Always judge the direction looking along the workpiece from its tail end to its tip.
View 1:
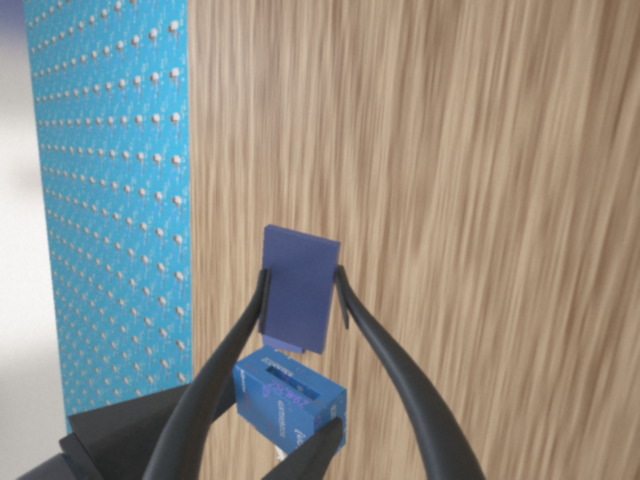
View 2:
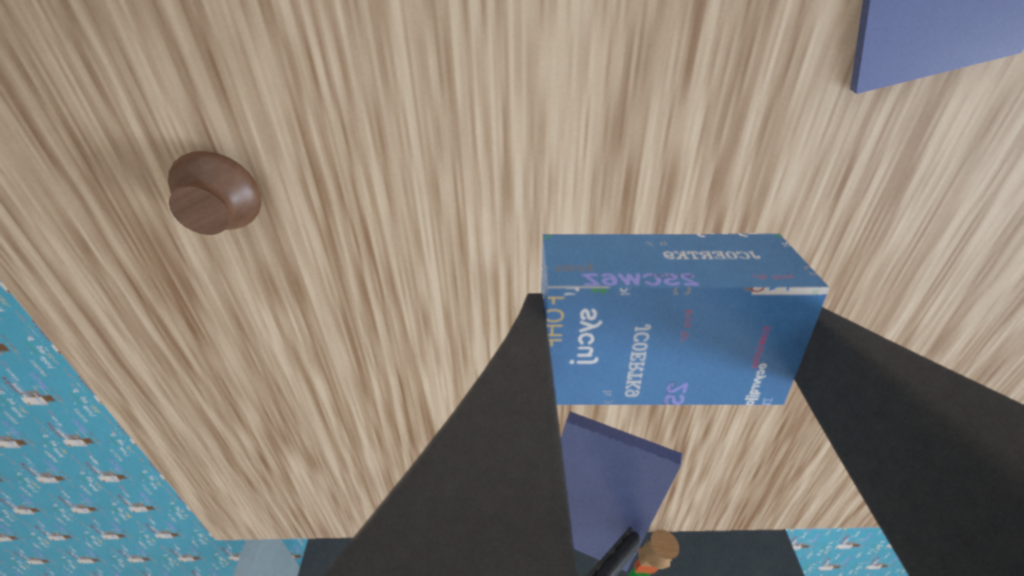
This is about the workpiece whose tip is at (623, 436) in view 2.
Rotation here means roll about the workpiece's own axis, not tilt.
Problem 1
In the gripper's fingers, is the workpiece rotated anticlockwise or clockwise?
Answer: Clockwise
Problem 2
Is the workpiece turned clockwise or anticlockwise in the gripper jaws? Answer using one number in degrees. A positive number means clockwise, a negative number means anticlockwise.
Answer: 24.8
